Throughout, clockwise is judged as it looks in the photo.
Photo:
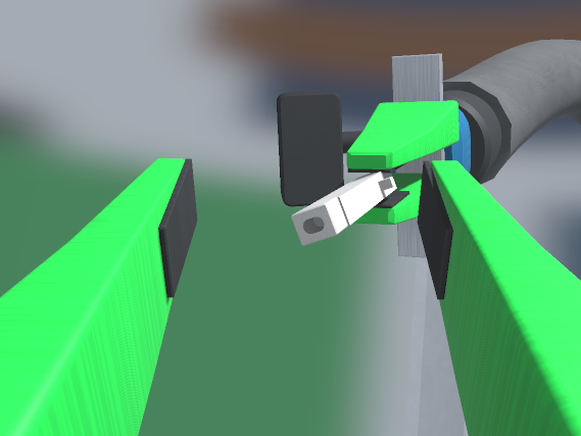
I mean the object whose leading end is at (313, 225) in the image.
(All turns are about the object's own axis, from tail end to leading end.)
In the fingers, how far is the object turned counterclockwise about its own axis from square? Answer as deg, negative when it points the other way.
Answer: 19

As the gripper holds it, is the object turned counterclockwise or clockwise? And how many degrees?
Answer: 19° counterclockwise
